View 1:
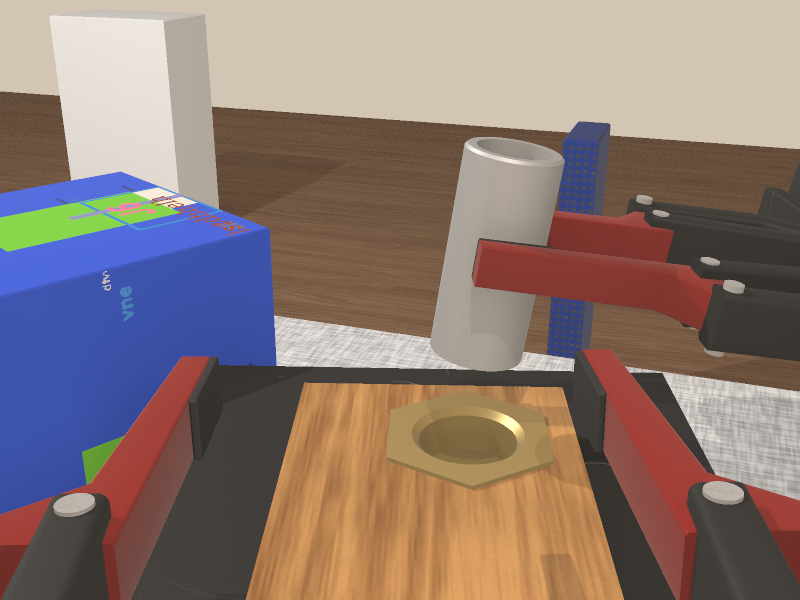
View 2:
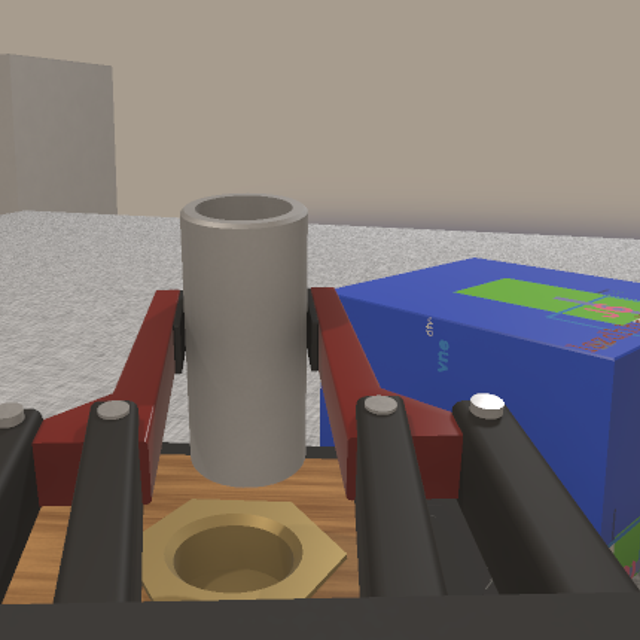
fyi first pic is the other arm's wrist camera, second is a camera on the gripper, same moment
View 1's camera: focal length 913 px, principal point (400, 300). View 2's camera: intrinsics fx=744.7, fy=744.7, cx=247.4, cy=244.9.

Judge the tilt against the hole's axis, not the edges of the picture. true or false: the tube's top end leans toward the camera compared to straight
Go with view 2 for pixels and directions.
true
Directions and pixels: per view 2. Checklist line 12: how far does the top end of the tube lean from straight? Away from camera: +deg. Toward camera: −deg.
-8°
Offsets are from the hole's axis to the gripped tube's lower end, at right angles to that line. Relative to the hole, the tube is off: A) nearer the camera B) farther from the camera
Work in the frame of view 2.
A
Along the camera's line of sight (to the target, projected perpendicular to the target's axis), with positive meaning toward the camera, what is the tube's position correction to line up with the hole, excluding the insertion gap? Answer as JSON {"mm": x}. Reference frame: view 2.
{"mm": -1.7}
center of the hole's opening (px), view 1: (468, 433)
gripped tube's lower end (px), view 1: (475, 349)
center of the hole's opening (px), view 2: (233, 549)
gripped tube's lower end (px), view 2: (248, 452)
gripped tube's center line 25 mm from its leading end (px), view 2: (246, 348)
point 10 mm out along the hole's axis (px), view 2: (233, 508)
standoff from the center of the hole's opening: 24.1 mm
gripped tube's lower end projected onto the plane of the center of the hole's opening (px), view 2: (248, 553)
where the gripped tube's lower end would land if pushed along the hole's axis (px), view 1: (472, 427)
